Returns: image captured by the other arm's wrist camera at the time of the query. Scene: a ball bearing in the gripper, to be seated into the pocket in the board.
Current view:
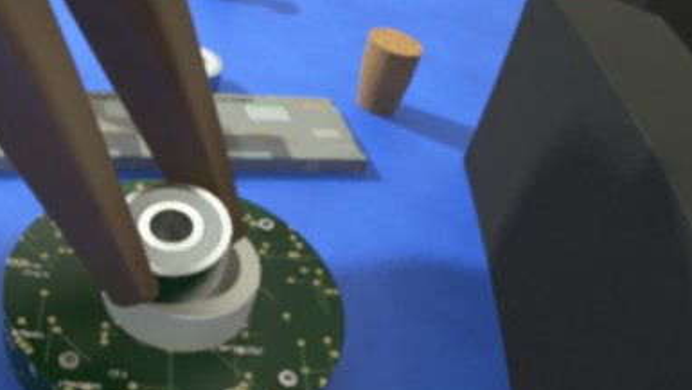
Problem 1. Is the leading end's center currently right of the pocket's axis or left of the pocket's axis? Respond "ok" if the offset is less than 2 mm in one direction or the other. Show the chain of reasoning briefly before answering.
Leading end at [169, 256], pocket at [184, 258]
Gap along the axis ≈ 4.2 mm
Pushed straight in, it lands at [167, 268]
Its miss has a component of 14.9 px left
Scale that way ≈ 3.88 px/mm
Offset = 14.9 / 3.88 = 3.8 mm
Answer: left
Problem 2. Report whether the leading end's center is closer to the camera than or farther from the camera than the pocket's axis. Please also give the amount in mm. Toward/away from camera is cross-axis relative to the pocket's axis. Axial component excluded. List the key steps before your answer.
Leading end at [169, 256], pocket at [184, 258]
Gap along the axis ≈ 4.2 mm
Pushed straight in, it lands at [167, 268]
Its miss has a component of 13.3 px closer to the camera
Scale that way ≈ 2.69 px/mm
Offset = 13.3 / 2.69 = 4.9 mm
Answer: closer, 4.9 mm
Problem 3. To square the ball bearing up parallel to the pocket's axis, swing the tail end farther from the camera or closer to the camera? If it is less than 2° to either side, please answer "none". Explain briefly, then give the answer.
If it were straight, the ball bearing would be seen about 47° from end-on
It's seen about 38° from end-on
Its tail end leans 47 - 38 = 9° closer to the camera, so its leading end points farther from the camera
Answer: farther
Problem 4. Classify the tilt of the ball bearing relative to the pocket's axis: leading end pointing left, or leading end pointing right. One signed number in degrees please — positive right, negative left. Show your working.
Leading end at [169, 256]
10 mm back along its center line: [171, 230]
If it were straight, that would be at [175, 227]
The difference has a component of 3.7 px left
At about 4.14 px/mm, that's 3.7 / 4.14 = 0.9 mm
Its tail end leans asin(0.9 / 10) = 5° that way, so its leading end points right
Answer: +5
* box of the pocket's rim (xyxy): [127, 219, 241, 301]
